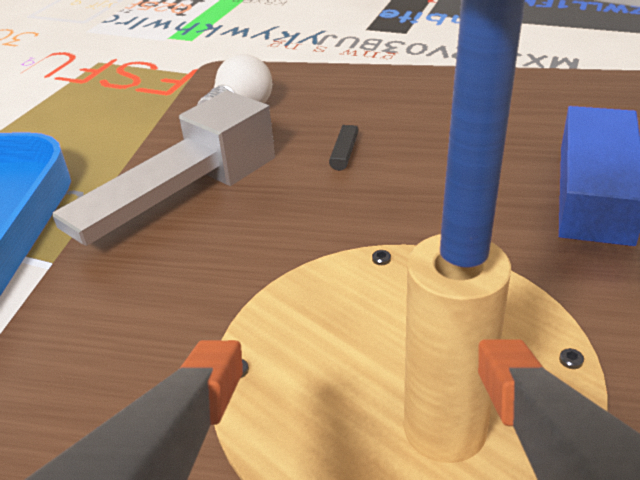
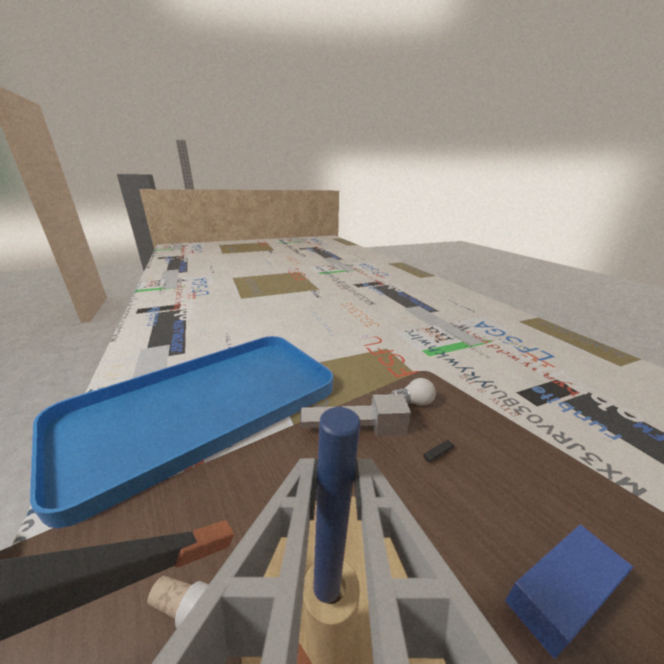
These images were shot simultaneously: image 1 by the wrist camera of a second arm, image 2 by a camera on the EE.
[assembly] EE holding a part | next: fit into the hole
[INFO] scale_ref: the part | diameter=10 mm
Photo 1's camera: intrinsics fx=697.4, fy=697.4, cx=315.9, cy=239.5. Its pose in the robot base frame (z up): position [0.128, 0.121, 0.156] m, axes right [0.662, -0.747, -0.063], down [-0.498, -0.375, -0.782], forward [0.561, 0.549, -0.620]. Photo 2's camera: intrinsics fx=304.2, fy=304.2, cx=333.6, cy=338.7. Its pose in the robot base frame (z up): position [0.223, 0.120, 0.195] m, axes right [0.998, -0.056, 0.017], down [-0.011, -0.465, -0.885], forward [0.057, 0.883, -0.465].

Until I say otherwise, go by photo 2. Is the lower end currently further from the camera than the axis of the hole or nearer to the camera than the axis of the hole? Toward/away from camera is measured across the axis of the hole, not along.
Nearer

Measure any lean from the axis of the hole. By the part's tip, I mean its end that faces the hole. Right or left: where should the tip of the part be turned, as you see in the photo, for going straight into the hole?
right

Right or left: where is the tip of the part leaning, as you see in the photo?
left
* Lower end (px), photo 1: (463, 253)
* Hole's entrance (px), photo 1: (458, 263)
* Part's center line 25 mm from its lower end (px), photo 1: (476, 146)
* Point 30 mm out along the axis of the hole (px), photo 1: (469, 139)
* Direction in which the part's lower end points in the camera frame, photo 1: [0.04, 0.80, 0.60]
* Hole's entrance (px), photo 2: (331, 586)
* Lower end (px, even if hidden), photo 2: (326, 587)
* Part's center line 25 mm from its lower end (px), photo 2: (329, 548)
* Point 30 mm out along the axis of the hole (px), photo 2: (332, 541)
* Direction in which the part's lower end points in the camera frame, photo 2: [-0.05, 0.88, 0.47]
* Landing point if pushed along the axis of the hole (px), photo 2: (326, 593)
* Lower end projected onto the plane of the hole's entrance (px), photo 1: (462, 271)

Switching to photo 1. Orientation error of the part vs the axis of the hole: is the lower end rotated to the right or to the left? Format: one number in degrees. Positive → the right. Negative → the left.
-1
